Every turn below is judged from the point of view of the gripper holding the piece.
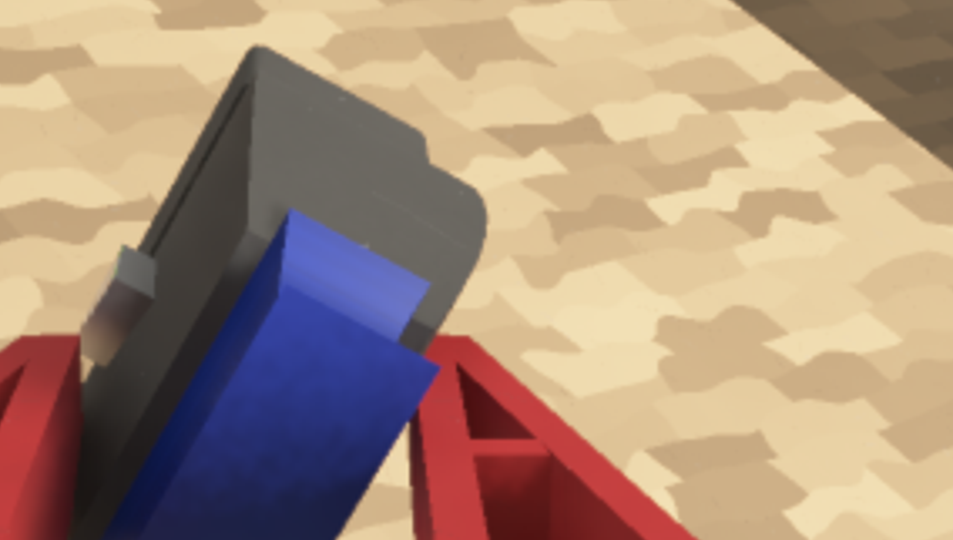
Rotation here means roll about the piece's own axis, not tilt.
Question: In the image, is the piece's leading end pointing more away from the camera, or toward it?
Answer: Away
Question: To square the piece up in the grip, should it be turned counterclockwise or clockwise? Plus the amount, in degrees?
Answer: Counterclockwise, 29.2 degrees
